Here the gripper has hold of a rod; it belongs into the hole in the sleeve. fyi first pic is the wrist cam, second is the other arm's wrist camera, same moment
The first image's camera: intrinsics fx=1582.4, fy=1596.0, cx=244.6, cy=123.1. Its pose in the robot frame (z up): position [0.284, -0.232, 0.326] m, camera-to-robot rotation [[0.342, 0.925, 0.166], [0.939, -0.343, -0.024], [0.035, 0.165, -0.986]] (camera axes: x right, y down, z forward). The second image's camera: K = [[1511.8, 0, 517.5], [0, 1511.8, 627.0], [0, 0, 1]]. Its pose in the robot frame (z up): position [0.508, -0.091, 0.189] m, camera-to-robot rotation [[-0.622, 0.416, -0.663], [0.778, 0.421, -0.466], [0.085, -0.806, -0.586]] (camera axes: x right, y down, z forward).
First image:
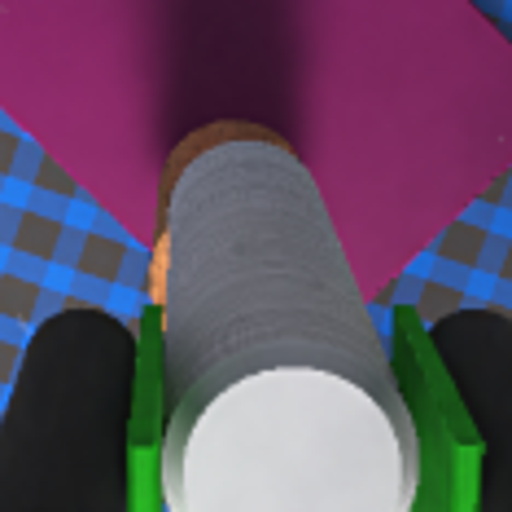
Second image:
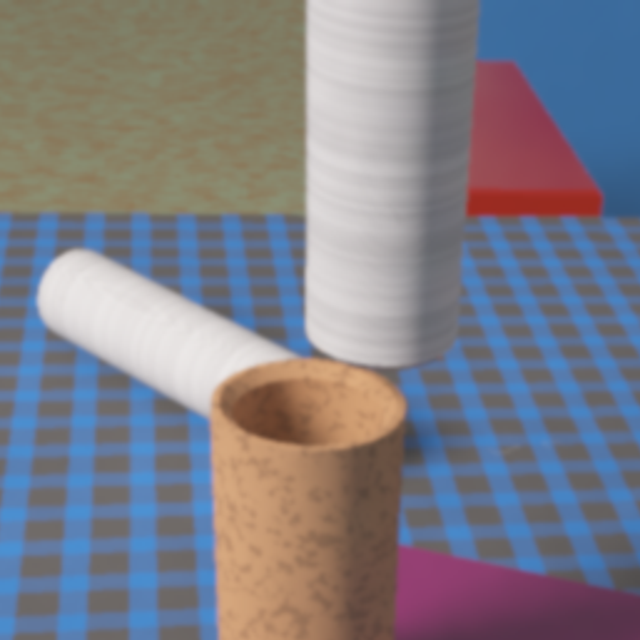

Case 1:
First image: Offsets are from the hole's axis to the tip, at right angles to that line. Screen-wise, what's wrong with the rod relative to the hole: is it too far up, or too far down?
It's too far up on the screen.
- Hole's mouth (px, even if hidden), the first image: (244, 280)
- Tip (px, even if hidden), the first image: (245, 213)
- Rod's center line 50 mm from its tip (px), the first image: (261, 301)
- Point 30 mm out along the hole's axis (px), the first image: (251, 334)
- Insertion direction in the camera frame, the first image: [-0.03, -0.16, 0.99]
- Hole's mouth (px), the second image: (308, 402)
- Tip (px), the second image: (382, 342)
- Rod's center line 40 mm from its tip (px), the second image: (390, 93)
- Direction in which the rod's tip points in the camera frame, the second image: [-0.09, 0.80, 0.59]
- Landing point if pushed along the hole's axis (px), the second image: (380, 387)
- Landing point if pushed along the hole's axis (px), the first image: (243, 202)
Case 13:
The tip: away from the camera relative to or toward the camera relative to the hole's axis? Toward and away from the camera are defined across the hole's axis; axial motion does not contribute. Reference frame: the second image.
Away
